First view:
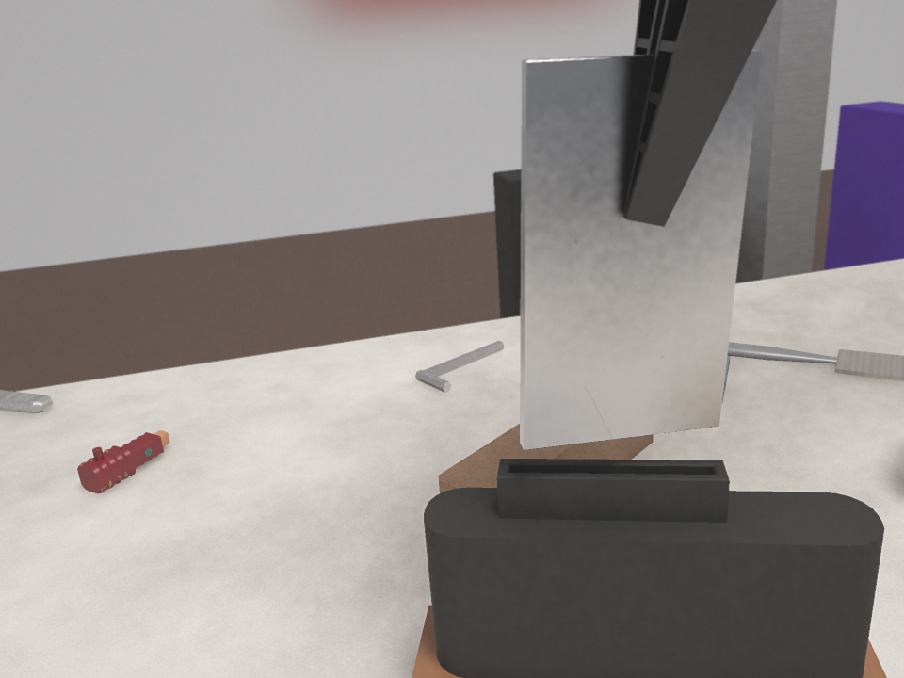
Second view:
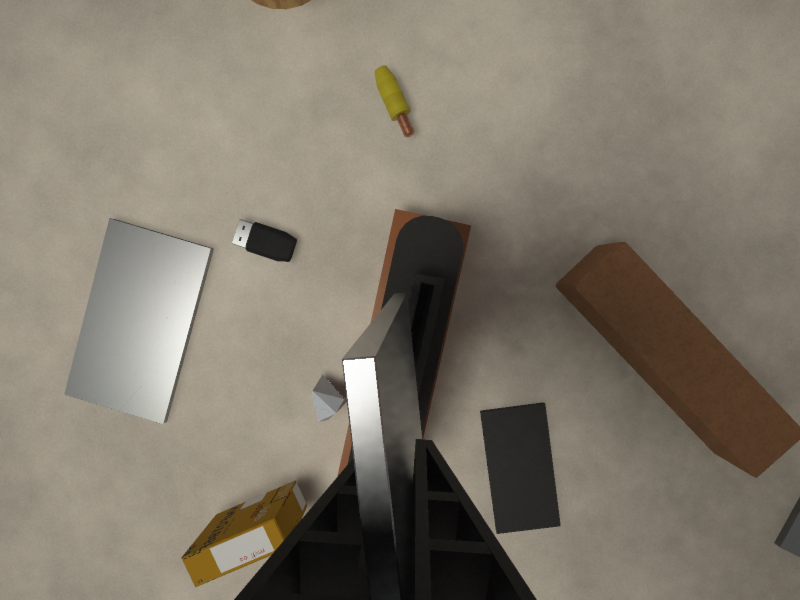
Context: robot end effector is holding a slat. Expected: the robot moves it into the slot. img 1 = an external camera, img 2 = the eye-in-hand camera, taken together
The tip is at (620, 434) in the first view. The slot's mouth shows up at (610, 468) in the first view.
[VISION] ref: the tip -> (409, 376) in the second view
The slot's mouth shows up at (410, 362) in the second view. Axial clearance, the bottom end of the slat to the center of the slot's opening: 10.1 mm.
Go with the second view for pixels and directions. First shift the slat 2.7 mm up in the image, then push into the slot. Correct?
No. Swing the slat's back end 2.2° up in the image, pivoting on its tip. Twist it 18.2° clockwise, as seen from its back end. Then make that move, and slide it straight in.
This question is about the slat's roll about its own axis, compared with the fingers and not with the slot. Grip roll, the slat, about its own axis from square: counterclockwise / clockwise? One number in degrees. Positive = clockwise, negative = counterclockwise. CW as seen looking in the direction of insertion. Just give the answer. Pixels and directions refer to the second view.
-9.1
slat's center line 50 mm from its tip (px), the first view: (631, 254)
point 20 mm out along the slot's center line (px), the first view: (610, 401)
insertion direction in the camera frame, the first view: [0.07, 0.93, 0.37]
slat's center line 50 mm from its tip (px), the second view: (401, 434)
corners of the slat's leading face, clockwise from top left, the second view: (394, 293), (407, 292), (424, 456), (411, 457)
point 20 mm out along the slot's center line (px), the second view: (410, 374)
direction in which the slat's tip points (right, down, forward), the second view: [0.05, -0.09, 0.99]
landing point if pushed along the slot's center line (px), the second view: (409, 369)
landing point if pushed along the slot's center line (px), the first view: (620, 467)
